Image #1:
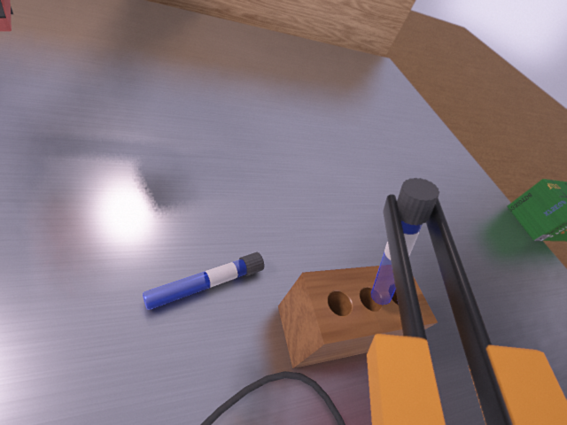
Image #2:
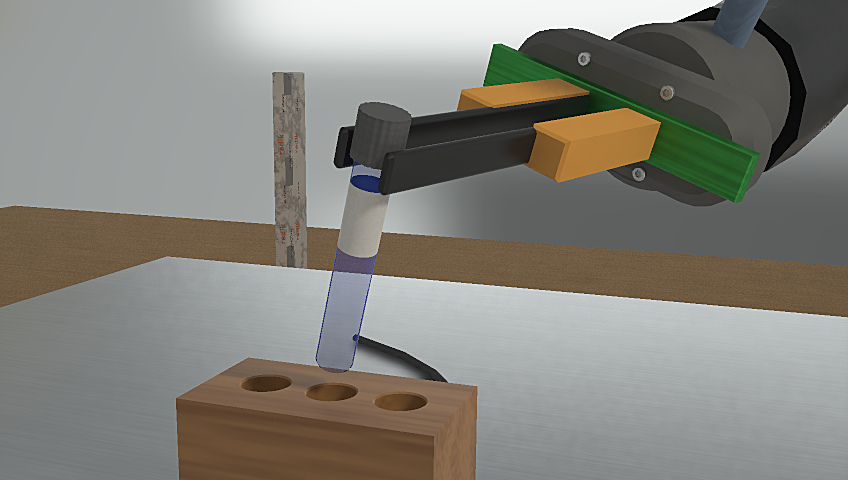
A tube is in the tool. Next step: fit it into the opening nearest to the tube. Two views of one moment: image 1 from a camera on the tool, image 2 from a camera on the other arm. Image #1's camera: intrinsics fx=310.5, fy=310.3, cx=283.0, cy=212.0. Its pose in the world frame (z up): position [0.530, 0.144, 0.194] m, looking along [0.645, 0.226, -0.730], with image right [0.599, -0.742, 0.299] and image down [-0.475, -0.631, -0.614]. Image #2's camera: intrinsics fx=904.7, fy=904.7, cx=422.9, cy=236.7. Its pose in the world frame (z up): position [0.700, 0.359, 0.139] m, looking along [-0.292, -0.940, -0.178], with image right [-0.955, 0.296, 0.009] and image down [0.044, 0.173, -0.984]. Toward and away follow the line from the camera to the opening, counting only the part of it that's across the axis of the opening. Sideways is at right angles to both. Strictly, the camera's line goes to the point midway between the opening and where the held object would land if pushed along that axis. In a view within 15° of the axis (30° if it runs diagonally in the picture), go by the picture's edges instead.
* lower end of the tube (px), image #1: (380, 296)
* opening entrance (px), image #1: (371, 298)
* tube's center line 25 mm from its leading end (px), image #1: (390, 269)
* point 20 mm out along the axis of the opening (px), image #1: (390, 283)
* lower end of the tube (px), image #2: (333, 363)
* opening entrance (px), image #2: (331, 391)
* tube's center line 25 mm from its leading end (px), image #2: (349, 288)
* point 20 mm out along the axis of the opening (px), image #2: (330, 324)
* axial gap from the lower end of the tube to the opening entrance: 7.8 mm
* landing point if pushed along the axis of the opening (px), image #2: (334, 389)
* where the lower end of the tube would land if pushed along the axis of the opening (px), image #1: (373, 302)
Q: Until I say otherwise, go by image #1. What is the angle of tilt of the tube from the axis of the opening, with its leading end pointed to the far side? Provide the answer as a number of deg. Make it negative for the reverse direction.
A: 11
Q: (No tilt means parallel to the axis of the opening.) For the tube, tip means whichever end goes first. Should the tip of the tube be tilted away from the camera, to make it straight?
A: No
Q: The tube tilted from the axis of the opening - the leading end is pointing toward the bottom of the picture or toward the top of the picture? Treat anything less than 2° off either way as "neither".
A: down
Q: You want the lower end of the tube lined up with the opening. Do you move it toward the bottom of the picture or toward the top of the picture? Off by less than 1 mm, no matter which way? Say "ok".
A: up
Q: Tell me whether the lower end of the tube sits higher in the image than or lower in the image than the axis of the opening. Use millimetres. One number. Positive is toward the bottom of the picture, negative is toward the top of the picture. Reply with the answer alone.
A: 2.2
